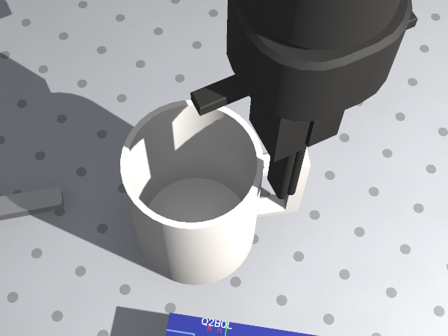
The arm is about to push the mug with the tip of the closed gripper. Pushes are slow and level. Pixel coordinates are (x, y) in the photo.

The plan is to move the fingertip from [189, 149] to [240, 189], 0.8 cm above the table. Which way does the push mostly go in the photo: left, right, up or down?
right

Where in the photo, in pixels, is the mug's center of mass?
[204, 201]

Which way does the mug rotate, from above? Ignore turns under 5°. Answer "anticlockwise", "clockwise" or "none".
clockwise
